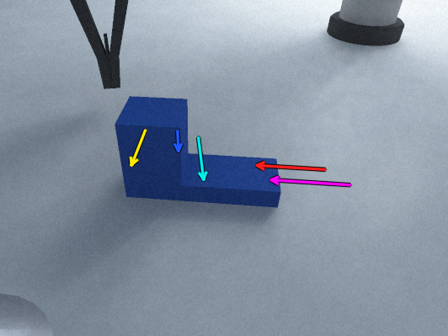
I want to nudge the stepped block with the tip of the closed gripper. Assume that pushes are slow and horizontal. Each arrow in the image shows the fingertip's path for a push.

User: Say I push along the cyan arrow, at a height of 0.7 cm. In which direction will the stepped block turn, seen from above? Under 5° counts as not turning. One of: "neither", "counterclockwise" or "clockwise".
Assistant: clockwise
